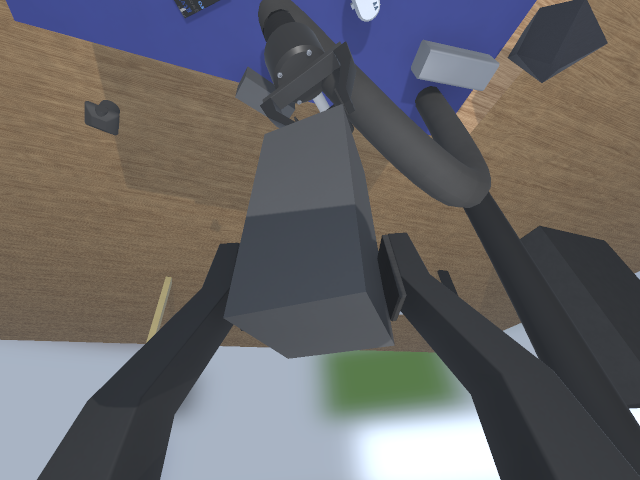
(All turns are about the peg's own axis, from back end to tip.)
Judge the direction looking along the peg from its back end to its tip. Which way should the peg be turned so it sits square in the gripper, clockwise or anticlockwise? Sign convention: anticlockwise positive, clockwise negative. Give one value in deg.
-20
